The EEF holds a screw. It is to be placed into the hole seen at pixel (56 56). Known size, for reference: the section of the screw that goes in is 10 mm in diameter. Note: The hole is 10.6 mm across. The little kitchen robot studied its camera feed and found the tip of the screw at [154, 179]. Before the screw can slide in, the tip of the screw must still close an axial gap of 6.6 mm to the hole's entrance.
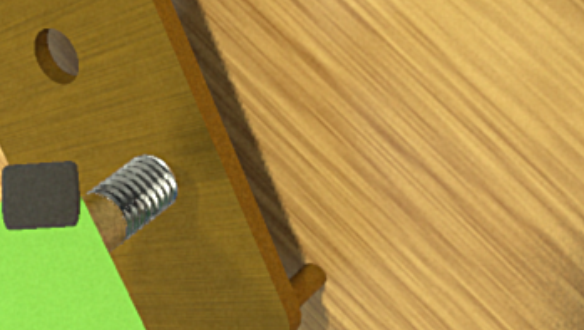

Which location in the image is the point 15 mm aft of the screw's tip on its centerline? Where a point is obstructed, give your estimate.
[96, 224]
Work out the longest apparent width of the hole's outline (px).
60 px
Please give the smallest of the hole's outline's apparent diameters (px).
39 px
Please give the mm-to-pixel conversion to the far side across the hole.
3.8
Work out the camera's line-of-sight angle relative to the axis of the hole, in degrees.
49.9 deg
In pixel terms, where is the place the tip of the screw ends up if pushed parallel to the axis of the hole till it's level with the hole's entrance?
[179, 161]
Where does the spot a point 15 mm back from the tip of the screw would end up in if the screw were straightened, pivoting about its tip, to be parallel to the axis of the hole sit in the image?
[96, 224]
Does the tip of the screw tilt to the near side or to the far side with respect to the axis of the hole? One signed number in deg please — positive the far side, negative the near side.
0.0
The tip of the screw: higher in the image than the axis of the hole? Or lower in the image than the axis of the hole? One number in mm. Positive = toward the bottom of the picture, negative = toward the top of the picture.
27.0
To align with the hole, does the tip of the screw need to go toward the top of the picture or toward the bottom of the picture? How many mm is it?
up, 27.0 mm
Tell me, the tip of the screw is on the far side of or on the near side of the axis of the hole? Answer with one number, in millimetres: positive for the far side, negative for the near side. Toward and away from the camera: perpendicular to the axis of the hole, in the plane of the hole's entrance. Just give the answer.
-11.4
